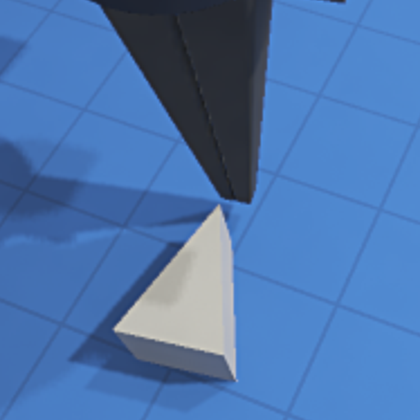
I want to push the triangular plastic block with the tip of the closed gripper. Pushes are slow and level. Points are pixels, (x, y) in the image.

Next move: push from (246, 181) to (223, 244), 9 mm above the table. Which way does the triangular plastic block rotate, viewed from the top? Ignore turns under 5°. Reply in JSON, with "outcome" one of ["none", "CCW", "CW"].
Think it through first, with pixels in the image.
In the image, it goes mostly down.
The center of mass is at (194, 310). Projected to the push's height, it's at (198, 316).
The push's line passes through the center of mass.
Pushing down, through the center of mass, slides it with almost no turn.
Answer: {"outcome": "none"}
